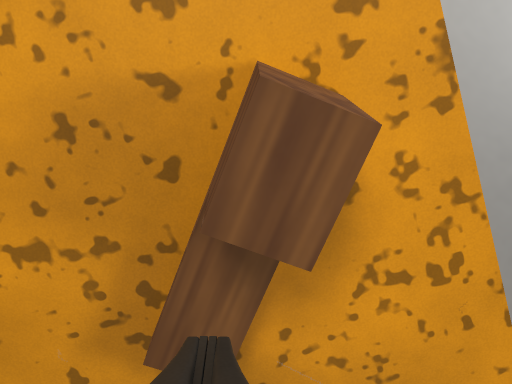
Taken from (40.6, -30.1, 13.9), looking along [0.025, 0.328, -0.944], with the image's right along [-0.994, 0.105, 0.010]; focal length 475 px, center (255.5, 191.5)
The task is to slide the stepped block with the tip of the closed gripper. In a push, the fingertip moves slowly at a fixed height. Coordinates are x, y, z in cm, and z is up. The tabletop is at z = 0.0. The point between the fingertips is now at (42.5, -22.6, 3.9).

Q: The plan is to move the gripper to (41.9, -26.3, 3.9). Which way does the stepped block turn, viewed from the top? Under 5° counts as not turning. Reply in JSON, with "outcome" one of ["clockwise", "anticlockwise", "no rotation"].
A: {"outcome": "clockwise"}
